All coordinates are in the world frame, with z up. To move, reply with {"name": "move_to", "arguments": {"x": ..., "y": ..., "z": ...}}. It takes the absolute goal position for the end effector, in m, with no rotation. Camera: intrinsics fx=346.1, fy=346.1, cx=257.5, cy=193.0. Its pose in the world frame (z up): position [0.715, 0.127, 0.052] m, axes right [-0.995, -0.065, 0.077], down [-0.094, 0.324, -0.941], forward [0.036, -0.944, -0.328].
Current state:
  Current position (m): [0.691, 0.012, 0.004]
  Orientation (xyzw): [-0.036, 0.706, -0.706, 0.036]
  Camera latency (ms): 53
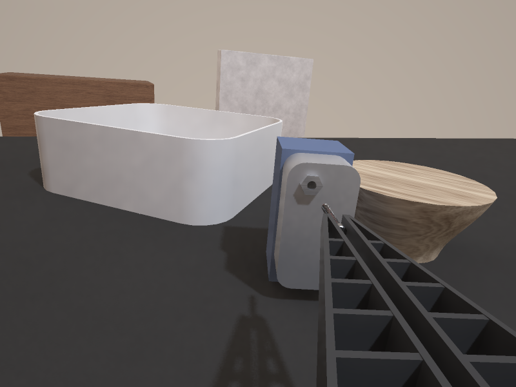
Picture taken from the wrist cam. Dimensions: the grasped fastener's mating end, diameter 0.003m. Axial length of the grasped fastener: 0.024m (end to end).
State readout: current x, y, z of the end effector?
[0.691, 0.012, 0.004]
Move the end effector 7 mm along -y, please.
{"name": "move_to", "arguments": {"x": 0.691, "y": 0.005, "z": 0.004}}
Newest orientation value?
[-0.036, 0.706, -0.706, 0.036]
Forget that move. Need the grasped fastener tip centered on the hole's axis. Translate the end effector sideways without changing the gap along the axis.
{"name": "move_to", "arguments": {"x": 0.694, "y": 0.012, "z": 0.007}}
